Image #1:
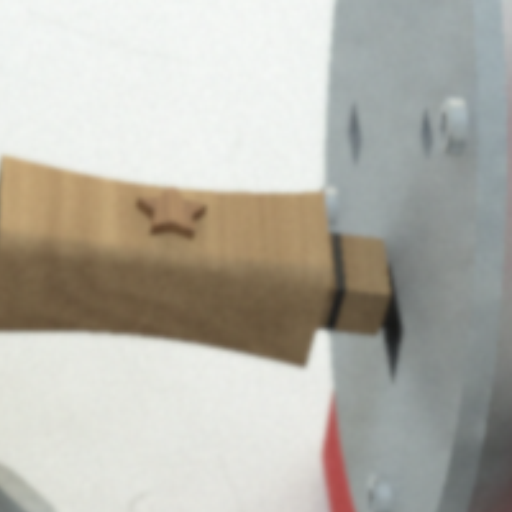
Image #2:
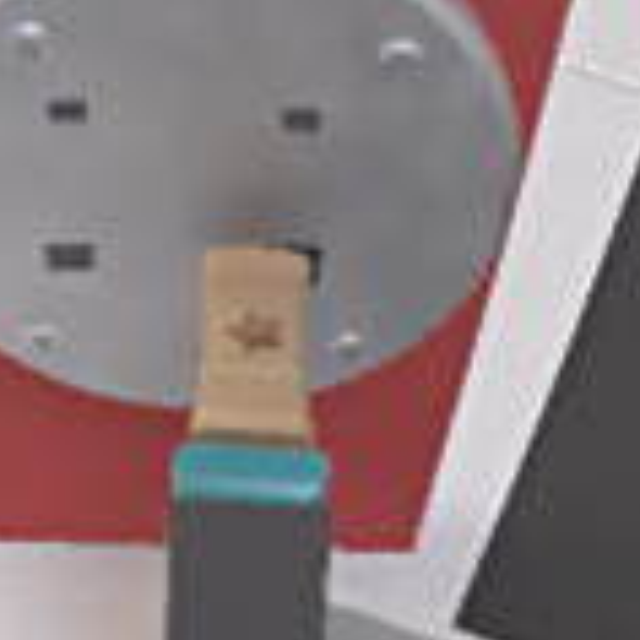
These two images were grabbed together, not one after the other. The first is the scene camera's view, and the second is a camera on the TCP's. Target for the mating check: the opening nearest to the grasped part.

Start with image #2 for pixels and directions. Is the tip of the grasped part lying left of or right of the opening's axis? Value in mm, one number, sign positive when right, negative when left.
-3.2
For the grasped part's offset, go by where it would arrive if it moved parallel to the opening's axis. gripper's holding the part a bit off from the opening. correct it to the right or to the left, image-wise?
to the right
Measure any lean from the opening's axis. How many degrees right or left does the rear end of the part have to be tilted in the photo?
3° right.
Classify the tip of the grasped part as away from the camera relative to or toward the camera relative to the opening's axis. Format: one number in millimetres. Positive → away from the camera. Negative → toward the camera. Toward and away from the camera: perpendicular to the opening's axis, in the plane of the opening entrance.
-1.5
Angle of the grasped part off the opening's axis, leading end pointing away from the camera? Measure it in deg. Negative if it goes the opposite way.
5
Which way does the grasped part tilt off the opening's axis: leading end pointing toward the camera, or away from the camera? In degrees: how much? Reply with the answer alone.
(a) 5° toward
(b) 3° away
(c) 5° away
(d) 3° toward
c
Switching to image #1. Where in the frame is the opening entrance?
[391, 322]
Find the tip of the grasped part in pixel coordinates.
[381, 287]
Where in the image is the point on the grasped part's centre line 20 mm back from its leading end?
[160, 262]
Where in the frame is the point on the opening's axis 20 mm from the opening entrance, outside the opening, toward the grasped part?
[166, 320]
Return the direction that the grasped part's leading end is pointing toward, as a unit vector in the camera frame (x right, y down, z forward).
[0.99, 0.12, 0.12]
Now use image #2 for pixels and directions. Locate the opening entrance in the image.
[282, 266]
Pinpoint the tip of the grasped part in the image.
[255, 261]
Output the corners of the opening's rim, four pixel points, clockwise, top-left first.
[249, 245], [320, 248], [314, 286], [245, 283]
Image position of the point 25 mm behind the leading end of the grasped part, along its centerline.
[250, 404]
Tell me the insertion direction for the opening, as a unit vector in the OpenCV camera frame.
[0.00, -0.78, 0.63]
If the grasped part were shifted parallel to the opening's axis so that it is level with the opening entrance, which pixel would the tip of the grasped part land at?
[255, 258]
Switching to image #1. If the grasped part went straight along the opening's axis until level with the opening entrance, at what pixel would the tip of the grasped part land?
[387, 287]
